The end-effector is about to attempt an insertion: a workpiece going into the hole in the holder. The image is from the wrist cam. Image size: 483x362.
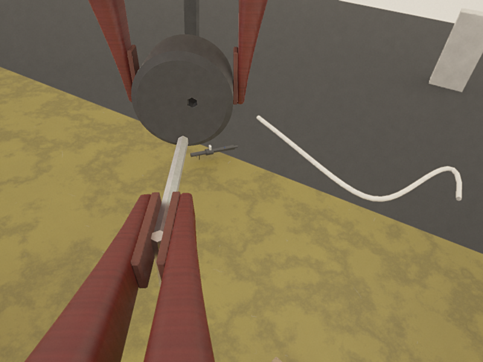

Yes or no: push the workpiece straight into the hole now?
Yes. It's lined up and straight, so slide it straight in.
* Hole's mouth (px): (192, 102)
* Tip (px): (183, 140)
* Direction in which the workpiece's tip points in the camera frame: [-0.02, -0.60, 0.80]
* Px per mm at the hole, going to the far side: 2.5
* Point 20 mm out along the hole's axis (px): (186, 129)
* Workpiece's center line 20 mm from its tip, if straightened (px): (174, 179)
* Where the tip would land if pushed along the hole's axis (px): (192, 102)
